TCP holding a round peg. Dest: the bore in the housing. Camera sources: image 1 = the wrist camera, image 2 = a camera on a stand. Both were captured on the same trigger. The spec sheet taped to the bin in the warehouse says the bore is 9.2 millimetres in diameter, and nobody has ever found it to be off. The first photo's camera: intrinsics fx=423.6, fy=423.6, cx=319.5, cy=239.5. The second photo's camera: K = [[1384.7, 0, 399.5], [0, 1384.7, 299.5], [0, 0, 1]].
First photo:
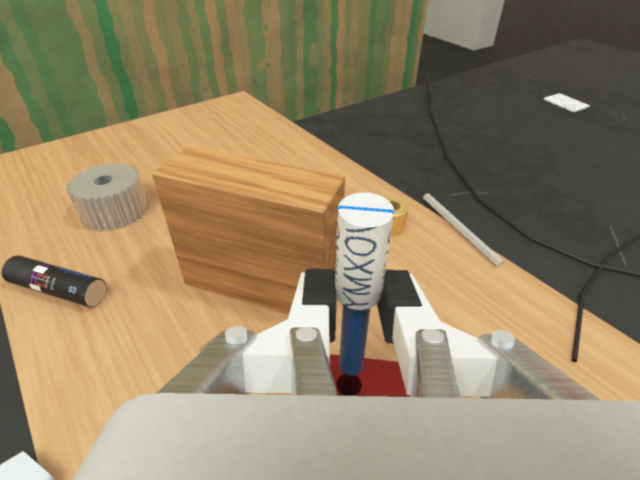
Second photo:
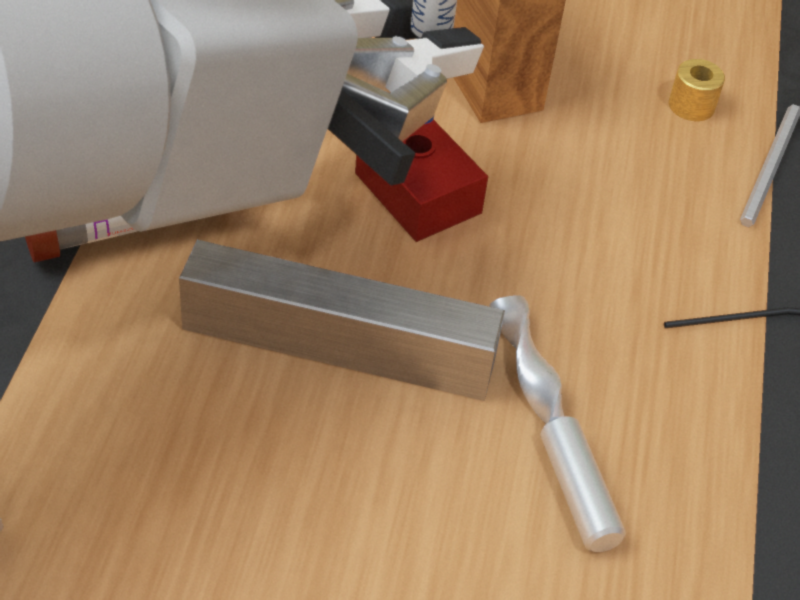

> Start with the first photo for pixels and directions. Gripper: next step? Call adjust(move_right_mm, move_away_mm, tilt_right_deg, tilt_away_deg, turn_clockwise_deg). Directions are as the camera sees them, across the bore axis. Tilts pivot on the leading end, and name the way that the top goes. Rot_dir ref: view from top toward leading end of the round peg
adjust(0.0, 0.1, 0, 0, 0)
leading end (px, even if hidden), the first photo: [350, 365]
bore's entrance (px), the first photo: [349, 384]
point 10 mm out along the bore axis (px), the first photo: [350, 369]
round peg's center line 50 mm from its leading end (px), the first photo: [361, 259]
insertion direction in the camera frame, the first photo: [0.00, 0.76, 0.65]
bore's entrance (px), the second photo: [418, 144]
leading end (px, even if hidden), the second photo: [421, 117]
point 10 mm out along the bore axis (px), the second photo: [421, 122]
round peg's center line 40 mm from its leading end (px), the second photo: [432, 20]
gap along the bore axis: 12.2 mm
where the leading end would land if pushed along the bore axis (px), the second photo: [418, 144]
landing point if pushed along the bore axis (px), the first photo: [349, 384]
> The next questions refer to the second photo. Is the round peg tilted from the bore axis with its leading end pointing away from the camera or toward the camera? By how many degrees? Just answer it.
away, 0.2°
